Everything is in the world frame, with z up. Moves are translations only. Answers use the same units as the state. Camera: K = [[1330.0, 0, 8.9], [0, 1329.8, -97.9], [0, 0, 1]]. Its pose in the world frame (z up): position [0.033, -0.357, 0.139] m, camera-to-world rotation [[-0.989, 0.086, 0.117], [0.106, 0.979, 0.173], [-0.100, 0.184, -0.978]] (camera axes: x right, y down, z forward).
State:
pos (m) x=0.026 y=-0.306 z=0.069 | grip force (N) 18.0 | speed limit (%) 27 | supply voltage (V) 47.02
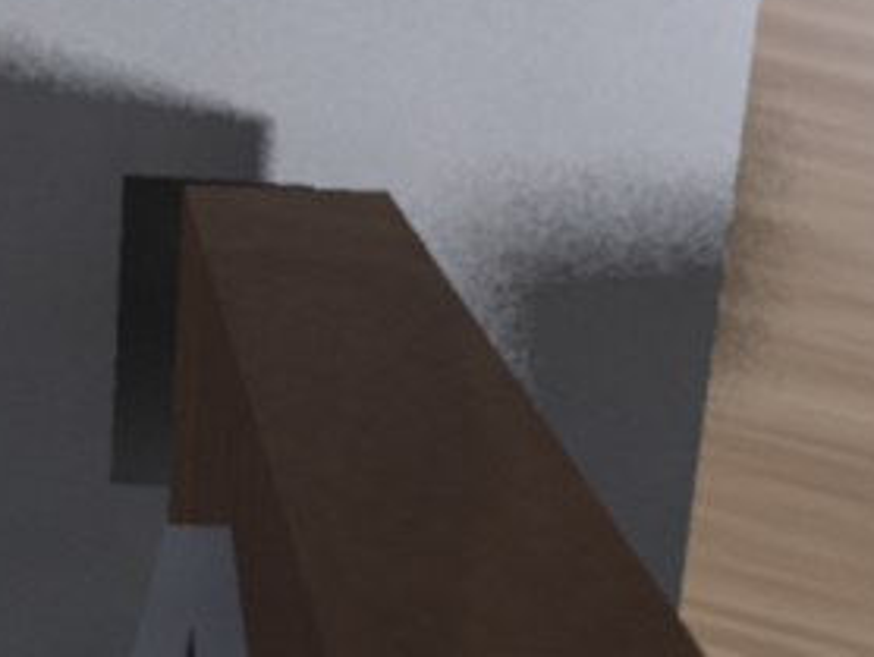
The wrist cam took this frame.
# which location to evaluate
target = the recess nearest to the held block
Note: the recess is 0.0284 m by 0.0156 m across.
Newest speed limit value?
27%
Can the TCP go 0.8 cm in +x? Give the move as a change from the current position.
x=0.008 y=0.000 z=0.000
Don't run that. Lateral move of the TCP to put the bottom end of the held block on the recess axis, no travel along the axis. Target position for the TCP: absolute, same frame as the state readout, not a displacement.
x=0.031 y=-0.302 z=0.069
